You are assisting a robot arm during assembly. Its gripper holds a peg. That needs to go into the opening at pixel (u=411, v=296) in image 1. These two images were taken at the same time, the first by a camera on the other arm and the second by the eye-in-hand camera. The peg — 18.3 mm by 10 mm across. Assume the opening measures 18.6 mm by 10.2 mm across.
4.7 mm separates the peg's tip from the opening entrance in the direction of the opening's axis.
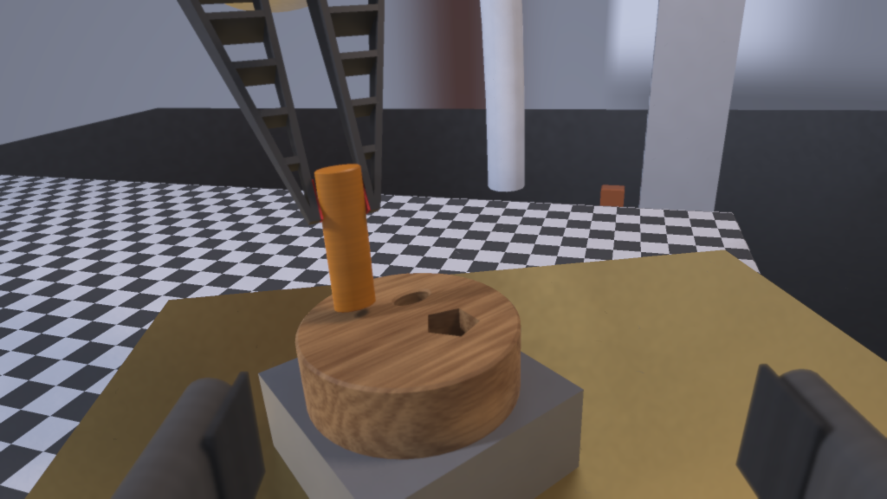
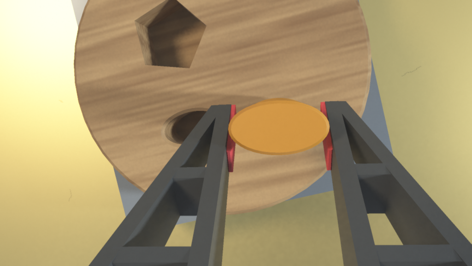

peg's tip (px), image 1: (355,305)
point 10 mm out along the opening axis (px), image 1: (410,277)
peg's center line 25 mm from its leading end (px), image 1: (348,252)
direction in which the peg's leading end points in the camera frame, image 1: [0.05, 0.92, 0.39]
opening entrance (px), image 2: (192,127)
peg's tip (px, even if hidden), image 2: (278,114)
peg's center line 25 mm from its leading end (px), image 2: (278,118)
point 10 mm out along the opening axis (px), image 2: (186,129)
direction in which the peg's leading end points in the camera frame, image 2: [0.08, -0.08, 0.99]
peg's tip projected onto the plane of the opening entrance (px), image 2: (278,113)
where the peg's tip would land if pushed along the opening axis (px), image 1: (356,315)

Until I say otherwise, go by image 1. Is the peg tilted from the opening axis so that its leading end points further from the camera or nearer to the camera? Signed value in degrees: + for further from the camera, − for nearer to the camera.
-0.3

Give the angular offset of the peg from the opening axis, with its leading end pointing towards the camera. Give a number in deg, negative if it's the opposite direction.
0.3

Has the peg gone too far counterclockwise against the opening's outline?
No

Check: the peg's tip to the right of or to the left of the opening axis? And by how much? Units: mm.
25 mm left

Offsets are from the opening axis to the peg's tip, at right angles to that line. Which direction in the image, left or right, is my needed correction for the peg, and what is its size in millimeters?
Right, 25 mm

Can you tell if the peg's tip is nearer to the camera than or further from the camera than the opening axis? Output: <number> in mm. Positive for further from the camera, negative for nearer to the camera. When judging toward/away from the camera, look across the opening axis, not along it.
-11

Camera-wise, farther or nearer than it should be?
Nearer
